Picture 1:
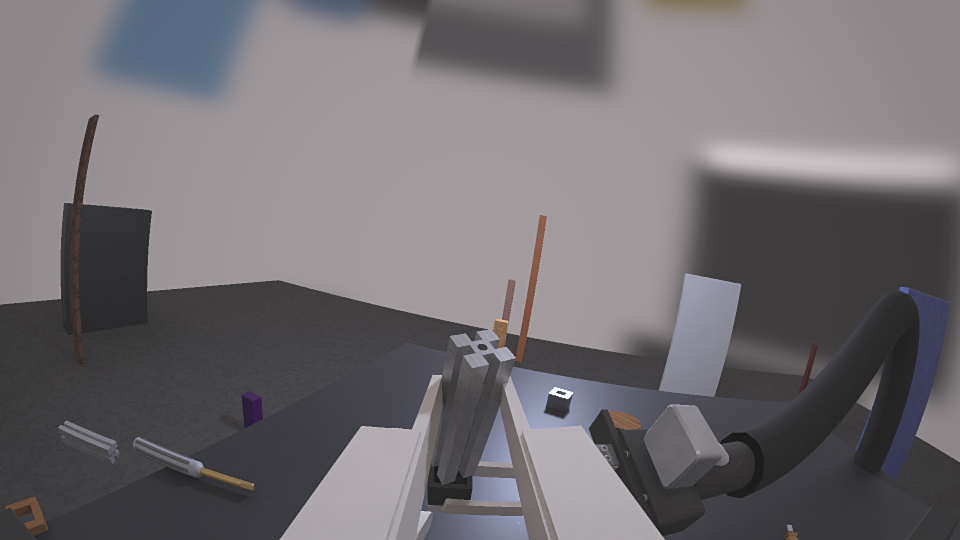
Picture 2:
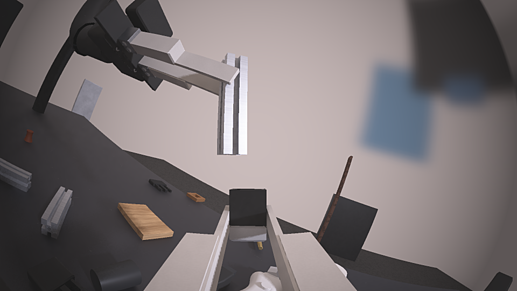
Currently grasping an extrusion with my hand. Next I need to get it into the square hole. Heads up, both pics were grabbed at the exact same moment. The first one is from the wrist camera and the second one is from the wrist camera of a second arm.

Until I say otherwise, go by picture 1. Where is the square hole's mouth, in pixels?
(450, 469)

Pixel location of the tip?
(451, 465)

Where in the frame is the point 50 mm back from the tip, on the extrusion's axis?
(472, 387)

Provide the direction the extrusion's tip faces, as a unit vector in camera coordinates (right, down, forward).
[-0.18, 0.88, 0.43]

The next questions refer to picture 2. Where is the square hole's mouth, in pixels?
(248, 189)

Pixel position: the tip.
(231, 154)

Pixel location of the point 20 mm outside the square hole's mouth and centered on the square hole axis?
(248, 157)

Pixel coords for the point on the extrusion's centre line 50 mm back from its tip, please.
(233, 81)

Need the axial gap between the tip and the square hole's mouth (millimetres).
21.7 mm

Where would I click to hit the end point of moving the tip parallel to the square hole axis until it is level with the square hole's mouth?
(230, 188)

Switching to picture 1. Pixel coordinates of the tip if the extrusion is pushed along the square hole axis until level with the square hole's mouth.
(449, 489)

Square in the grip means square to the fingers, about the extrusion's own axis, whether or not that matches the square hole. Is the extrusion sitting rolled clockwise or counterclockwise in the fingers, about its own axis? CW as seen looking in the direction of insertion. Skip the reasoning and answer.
Counterclockwise

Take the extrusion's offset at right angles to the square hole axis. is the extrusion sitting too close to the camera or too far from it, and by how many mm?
too close to the camera, 11.2 mm

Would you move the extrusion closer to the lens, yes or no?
No

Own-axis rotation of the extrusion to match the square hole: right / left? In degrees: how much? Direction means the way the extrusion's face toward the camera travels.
Left, 28°

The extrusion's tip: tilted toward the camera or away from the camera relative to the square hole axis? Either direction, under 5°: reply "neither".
neither

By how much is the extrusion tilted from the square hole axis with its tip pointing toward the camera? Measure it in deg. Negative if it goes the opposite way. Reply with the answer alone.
0

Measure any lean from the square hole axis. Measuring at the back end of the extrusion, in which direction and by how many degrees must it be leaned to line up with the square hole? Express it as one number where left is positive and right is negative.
+6°

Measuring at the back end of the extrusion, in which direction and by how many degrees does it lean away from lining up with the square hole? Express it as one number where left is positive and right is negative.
-6°

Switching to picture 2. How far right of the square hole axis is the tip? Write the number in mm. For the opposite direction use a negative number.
-11.1
